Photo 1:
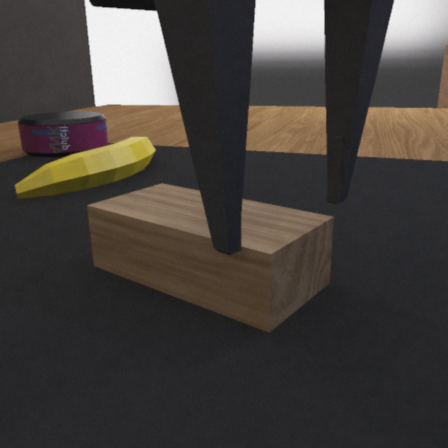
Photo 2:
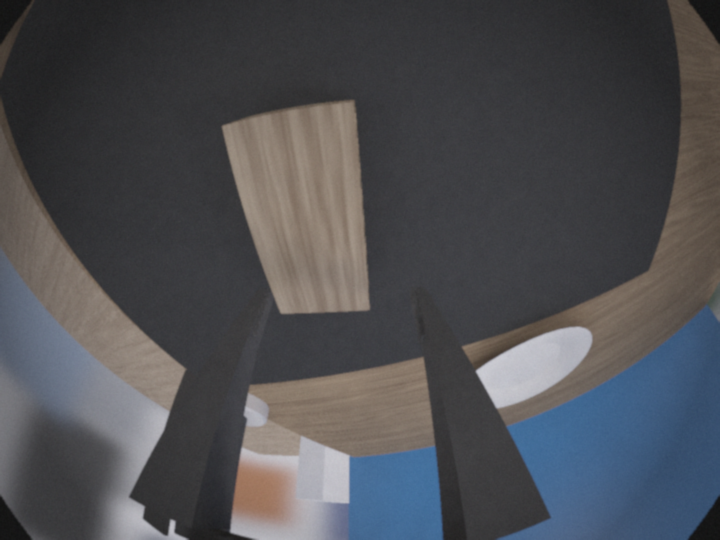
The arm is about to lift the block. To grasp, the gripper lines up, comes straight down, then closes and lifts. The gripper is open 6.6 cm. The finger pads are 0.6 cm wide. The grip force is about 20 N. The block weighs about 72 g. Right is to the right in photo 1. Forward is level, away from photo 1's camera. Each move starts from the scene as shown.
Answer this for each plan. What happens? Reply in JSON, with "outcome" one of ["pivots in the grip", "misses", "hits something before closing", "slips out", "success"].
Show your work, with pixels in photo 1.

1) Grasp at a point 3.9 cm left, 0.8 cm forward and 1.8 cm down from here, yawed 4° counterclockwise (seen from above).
Open fingertips: (131, 290) and (238, 237)
Their height above the table: 0.9 cm
Way in: clear.
The fingers overlap it by 2.0 cm from their tips.
Width at the pads: 4.4 cm
Once gripped, the pads press on it head-on.
Weight: about 72 g
Center of mass: (205, 243), 0.1 cm horizontally from the middle of where it's gripped
The pads can hold that.
Answer: {"outcome": "success"}

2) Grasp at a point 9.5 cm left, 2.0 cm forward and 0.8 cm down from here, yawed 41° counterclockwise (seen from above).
Open fingertips: (81, 206) and (31, 260)
Their height above the table: 1.9 cm
Way in: clear.
Between the pads: nothing. They close 0.9 cm to the side of it.
Answer: {"outcome": "misses"}

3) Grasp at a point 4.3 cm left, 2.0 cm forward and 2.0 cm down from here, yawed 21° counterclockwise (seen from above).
Open fingertips: (145, 285) and (210, 228)
Their height above the table: 0.7 cm
Way in: clear.
The fingers overlap it by 2.1 cm from their tips.
Width at the pads: 4.8 cm
Once gripped, the pads press on it about 15° from head-on.
Weight: about 72 g
Center of mass: (205, 243), 1.2 cm horizontally from the middle of where it's gripped
The pads can hold that.
Answer: {"outcome": "success"}

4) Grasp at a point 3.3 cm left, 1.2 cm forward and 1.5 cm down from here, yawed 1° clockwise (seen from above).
Open fingertips: (144, 273) and (255, 227)
Their height above the table: 1.3 cm
Way in: clear.
The fingers overlap it by 1.6 cm from their tips.
Width at the pads: 4.5 cm
Once gripped, the pads press on it about 5° from head-on.
Weight: about 72 g
Center of mass: (205, 243), 0.1 cm horizontally from the middle of where it's gripped
The pads can hold that.
Answer: {"outcome": "success"}

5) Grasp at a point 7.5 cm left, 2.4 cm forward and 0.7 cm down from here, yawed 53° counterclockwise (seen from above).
Open fingertips: (111, 201) and (109, 250)
Their height above the table: 2.0 cm
Way in: clear.
The fingers overlap it by 0.8 cm from their tips.
They meet a corner or a slope.
That's too steep for friction to hold.
Answer: {"outcome": "slips out"}
